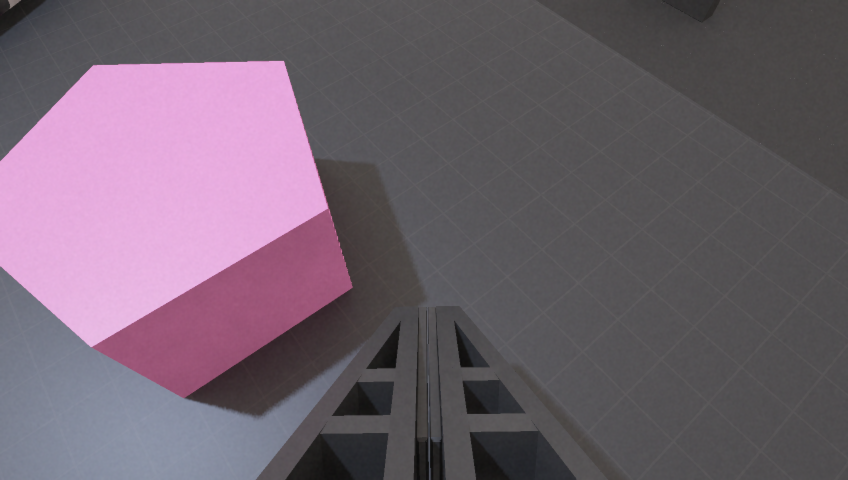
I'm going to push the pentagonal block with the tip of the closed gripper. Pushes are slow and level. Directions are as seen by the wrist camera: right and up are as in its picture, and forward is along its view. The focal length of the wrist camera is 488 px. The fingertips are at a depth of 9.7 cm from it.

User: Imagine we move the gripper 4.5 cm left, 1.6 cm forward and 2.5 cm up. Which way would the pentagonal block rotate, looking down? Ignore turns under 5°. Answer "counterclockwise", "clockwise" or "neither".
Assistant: counterclockwise

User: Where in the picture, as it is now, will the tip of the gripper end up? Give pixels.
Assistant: [230, 205]

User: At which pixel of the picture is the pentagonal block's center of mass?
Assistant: [189, 213]
